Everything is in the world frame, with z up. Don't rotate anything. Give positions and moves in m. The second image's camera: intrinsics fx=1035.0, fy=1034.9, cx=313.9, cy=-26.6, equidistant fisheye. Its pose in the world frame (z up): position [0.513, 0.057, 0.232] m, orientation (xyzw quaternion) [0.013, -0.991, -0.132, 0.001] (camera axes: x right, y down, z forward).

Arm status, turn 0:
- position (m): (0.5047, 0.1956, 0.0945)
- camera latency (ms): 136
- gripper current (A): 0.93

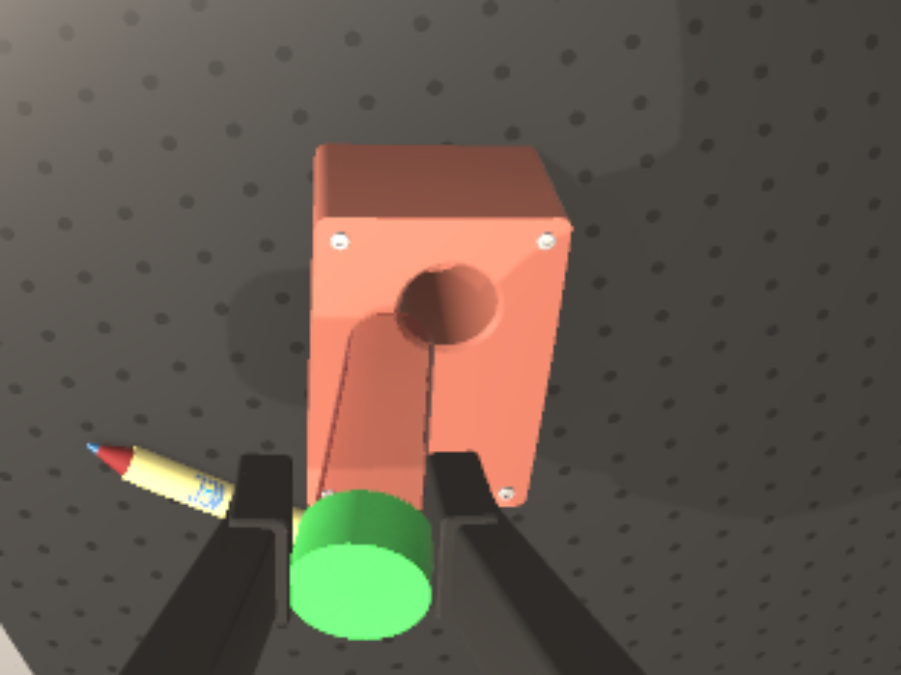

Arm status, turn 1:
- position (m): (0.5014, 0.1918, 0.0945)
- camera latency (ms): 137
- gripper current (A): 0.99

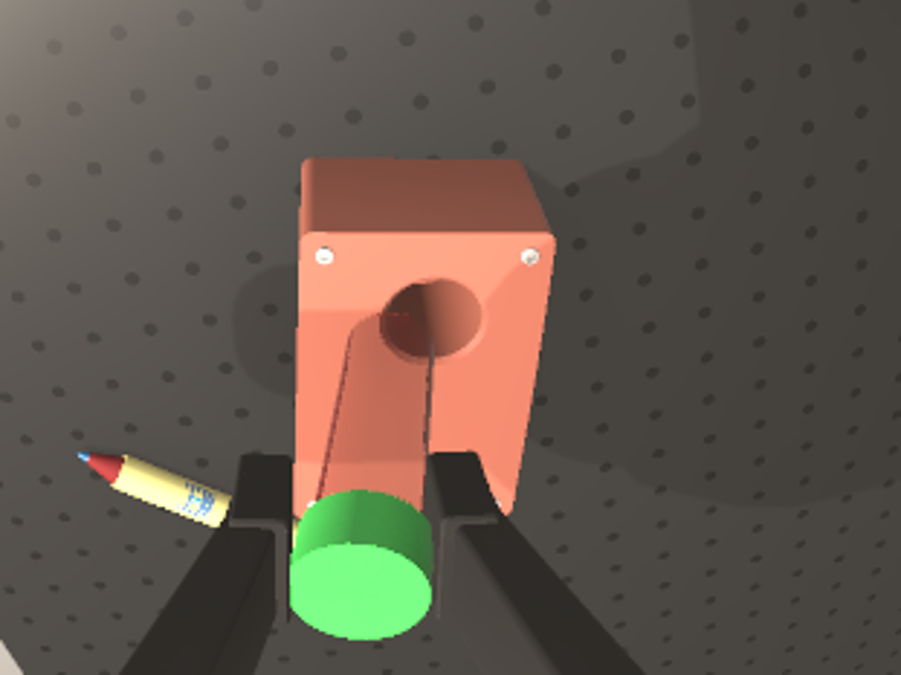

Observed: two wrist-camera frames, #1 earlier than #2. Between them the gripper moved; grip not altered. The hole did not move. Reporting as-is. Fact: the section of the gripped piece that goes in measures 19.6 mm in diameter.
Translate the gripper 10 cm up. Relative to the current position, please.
(0.0000, 0.0000, 0.1000)
